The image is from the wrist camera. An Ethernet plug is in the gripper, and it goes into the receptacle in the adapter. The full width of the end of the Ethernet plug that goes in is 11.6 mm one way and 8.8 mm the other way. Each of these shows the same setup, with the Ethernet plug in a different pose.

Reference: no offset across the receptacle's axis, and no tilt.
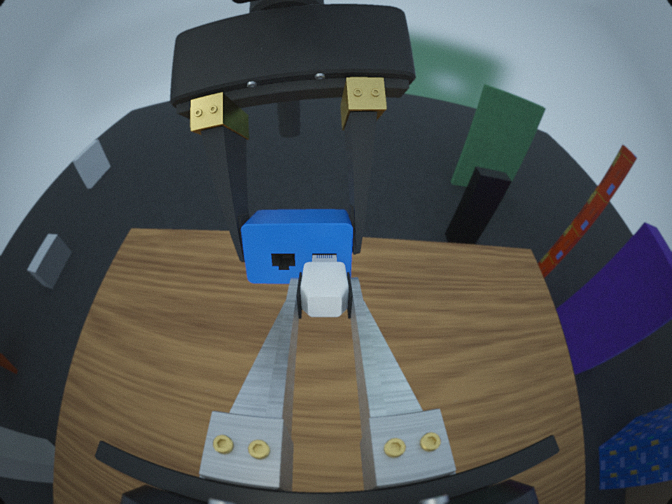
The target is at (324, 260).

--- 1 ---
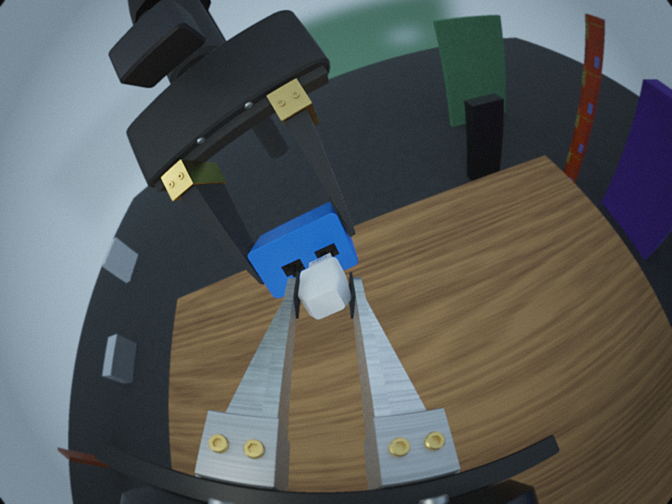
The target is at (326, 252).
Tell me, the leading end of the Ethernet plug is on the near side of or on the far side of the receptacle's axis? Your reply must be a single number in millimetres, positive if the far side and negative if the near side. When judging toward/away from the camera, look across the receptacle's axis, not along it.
0.3
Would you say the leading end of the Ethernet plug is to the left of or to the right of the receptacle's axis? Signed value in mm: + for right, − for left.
-2.3
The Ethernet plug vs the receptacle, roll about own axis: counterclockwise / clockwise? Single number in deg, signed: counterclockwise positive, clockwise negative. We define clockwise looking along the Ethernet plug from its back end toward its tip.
0
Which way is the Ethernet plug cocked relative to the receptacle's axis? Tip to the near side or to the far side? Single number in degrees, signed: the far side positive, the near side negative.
3
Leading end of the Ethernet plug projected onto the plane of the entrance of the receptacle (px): (322, 253)
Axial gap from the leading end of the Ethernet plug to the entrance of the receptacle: 12.3 mm

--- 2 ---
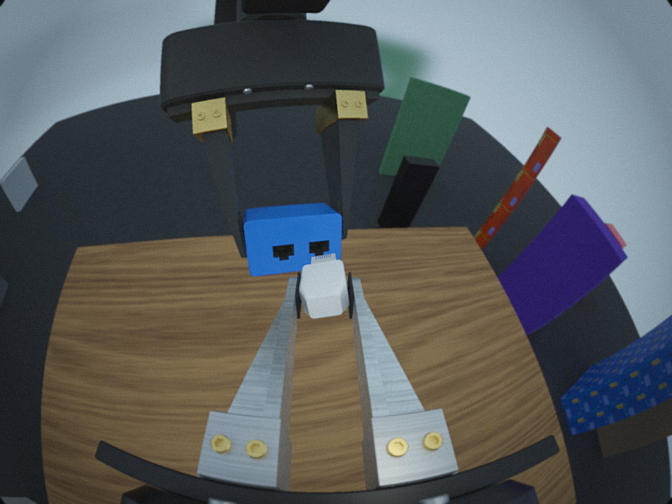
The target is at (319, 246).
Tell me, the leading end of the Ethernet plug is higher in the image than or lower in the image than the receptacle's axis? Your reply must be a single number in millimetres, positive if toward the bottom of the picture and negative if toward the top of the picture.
-1.5
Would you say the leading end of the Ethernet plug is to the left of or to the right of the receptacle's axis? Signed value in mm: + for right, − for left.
-3.4
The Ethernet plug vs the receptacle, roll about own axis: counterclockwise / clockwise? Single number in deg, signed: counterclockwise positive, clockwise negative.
10
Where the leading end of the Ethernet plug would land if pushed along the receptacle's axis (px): (313, 245)
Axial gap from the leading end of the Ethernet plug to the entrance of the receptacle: 22.1 mm

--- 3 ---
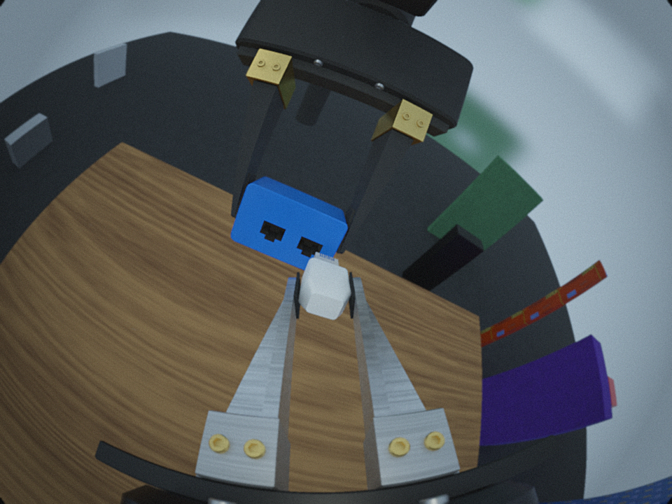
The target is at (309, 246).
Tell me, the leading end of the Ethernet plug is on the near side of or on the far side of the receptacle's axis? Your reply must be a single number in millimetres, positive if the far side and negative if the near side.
4.3
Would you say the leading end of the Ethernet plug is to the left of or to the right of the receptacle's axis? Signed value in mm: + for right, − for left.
8.0
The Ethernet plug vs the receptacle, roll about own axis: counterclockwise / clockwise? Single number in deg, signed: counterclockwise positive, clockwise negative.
4
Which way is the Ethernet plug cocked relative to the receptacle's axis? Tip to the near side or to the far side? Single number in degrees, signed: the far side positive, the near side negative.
0
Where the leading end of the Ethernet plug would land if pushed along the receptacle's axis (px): (324, 255)
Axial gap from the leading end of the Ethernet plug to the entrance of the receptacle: 7.5 mm

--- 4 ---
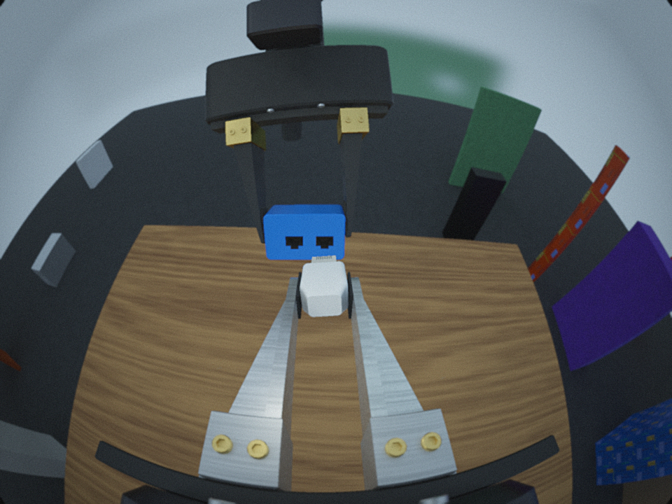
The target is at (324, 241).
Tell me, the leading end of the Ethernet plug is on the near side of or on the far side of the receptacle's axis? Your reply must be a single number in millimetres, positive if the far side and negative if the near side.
-6.9
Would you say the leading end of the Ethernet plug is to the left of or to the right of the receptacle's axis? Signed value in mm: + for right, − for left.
-0.2
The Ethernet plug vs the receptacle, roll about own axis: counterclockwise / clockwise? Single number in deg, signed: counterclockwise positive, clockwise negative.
4
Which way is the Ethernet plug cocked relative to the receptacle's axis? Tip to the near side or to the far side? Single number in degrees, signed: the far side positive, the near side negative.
1
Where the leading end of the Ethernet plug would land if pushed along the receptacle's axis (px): (324, 231)
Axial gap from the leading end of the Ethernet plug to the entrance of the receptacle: 48.7 mm

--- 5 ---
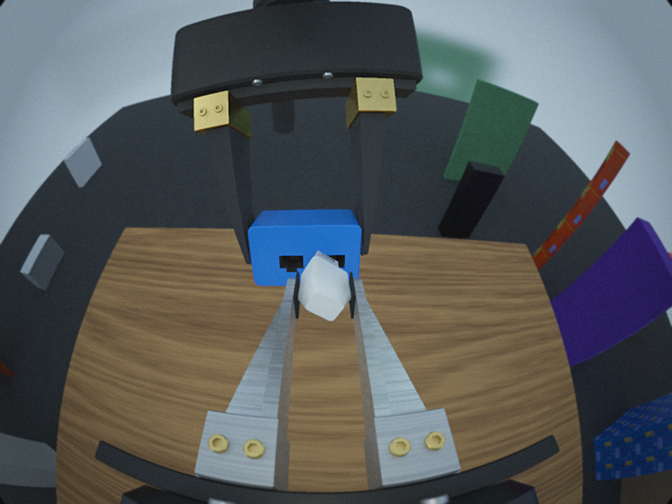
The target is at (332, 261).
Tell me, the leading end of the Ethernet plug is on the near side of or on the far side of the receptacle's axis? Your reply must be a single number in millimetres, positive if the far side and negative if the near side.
-1.0
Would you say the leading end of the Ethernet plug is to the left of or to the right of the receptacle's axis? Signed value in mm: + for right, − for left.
-4.2
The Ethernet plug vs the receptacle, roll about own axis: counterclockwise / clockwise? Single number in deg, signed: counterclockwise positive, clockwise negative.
-32
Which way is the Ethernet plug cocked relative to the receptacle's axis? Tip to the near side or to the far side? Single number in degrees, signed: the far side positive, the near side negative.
1
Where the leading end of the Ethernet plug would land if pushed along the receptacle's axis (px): (324, 260)
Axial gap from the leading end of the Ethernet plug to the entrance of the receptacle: 0.4 mm

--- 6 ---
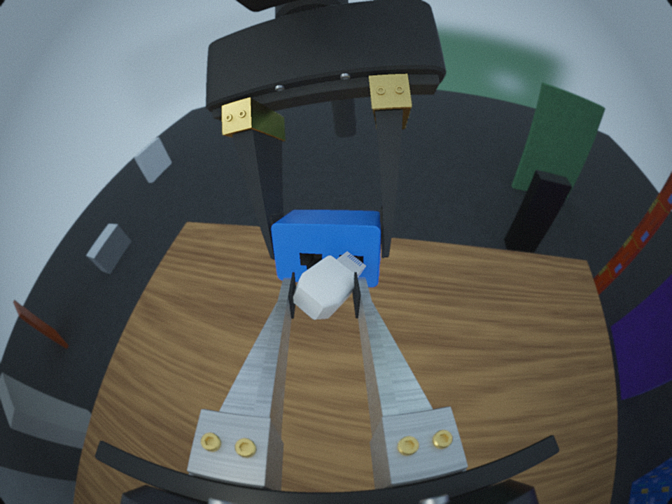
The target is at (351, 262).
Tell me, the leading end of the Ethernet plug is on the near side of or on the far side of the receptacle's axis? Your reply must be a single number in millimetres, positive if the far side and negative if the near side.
-0.9
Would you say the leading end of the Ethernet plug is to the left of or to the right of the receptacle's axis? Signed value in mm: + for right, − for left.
1.3
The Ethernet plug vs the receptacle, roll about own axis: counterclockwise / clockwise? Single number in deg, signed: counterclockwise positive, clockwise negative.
-29
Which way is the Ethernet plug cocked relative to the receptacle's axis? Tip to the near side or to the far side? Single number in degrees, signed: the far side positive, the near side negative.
-5
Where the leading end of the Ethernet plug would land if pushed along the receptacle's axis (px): (354, 261)
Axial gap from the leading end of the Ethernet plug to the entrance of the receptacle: 2.1 mm

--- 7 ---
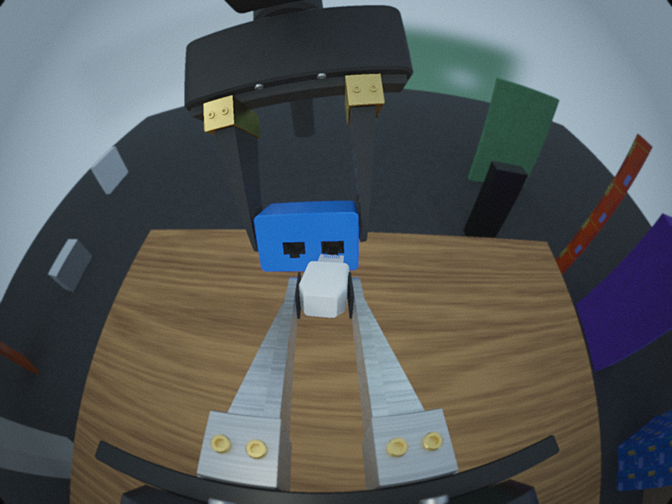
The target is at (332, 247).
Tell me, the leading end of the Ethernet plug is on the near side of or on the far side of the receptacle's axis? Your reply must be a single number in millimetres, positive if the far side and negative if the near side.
2.9
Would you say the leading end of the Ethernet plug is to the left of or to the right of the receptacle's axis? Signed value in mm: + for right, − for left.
0.3
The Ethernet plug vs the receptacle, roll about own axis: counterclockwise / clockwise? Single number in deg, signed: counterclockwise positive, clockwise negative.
-3
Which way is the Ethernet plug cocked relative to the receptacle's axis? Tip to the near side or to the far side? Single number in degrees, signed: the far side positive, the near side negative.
0
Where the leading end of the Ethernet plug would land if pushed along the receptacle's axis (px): (332, 252)
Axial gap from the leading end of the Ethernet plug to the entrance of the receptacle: 10.6 mm
